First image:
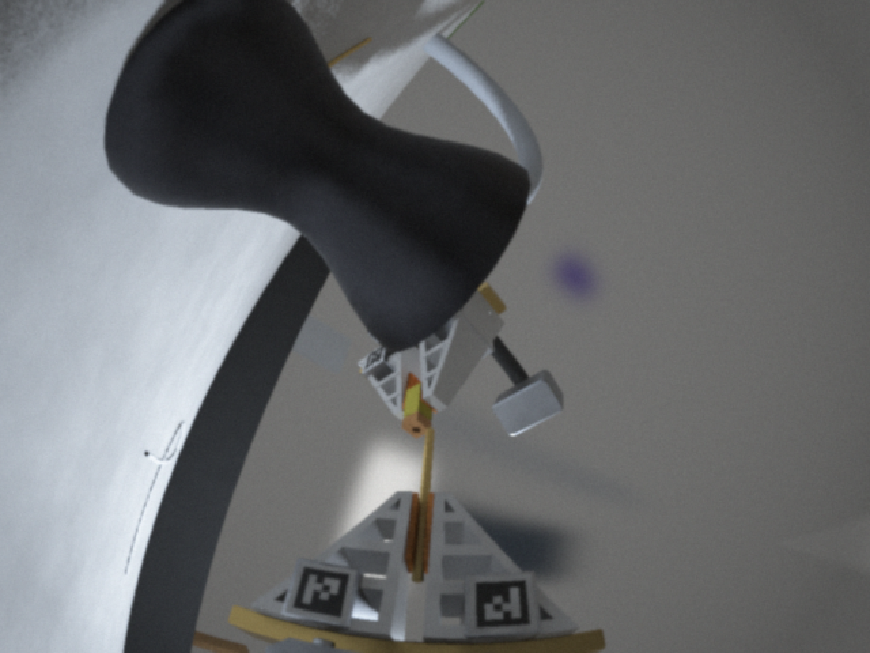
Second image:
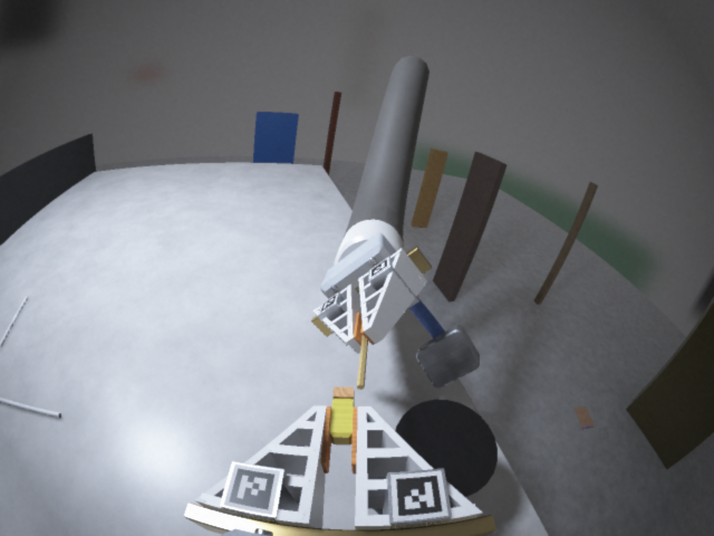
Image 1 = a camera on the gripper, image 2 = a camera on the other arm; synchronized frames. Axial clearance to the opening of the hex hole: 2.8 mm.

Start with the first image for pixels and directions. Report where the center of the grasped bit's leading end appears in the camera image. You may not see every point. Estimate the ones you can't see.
[430, 429]
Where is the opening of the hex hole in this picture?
[416, 429]
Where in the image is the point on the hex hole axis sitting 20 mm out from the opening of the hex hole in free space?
[412, 469]
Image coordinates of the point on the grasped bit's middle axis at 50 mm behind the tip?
[420, 541]
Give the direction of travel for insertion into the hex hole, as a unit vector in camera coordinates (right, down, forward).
[0.04, -0.55, 0.83]
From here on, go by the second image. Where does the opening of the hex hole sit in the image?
[344, 393]
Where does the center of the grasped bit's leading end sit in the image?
[360, 387]
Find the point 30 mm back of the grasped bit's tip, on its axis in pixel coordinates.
[364, 346]
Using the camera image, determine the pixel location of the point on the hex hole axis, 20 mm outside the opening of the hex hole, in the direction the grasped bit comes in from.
[346, 361]
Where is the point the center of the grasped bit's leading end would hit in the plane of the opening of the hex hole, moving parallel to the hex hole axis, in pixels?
[360, 392]
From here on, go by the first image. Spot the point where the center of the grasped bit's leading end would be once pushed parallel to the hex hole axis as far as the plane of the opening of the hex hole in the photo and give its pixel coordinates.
[430, 424]
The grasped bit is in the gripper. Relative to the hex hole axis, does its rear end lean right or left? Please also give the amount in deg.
left, 1 deg
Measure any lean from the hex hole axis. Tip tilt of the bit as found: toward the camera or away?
As found, the tip is tilted 6° away from the camera.
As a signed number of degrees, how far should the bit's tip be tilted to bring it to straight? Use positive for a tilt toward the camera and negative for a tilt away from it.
+6°
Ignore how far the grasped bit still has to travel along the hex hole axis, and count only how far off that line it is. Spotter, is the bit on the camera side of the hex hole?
Yes
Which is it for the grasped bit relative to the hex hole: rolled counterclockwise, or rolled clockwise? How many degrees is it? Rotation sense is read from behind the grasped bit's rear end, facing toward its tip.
Can't tell exactly from this view: probably between 20 deg clockwise and 18 deg counterclockwise. I'd look again from closer, or from another side.
